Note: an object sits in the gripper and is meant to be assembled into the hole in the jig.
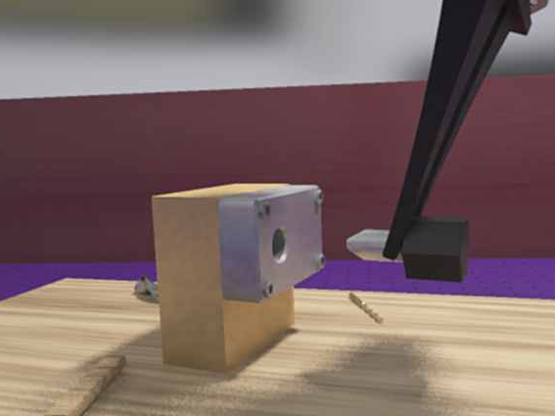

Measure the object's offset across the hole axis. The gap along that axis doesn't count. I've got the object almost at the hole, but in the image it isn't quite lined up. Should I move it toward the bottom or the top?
bottom

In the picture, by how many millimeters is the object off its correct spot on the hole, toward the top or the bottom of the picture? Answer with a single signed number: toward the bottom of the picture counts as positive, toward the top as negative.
-1.5 mm

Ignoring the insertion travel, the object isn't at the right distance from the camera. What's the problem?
It's too far from the camera.

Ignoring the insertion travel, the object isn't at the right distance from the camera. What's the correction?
Bring it closer to the camera.

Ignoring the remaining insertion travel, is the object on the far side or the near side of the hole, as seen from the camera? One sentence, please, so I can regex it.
It is on the far side.
